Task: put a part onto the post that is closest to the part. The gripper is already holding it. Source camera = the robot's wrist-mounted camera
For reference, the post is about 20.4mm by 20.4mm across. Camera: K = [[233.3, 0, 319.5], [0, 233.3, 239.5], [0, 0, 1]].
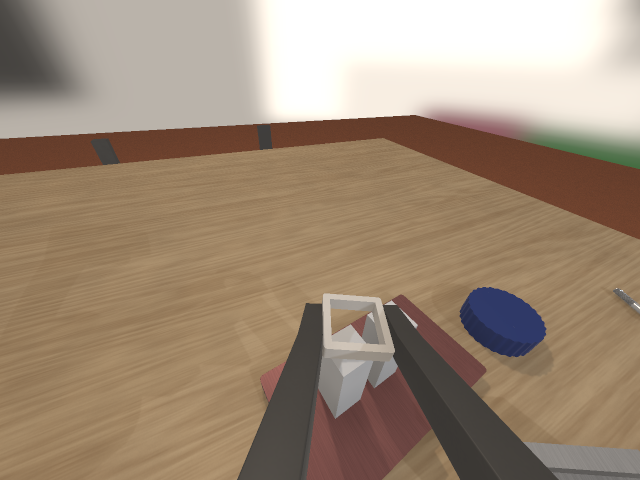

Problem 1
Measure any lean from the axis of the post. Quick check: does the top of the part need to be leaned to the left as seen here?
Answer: Yes.

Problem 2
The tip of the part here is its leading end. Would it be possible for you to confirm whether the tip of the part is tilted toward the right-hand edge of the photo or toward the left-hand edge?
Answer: It is tilted toward the left-hand edge.

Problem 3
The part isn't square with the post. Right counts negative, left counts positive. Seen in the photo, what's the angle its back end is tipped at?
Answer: -3°

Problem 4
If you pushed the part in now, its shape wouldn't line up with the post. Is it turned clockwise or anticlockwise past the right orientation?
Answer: It's turned clockwise past it.

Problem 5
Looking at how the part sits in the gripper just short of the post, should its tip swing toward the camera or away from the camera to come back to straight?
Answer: Its tip should swing 4° away from the camera.
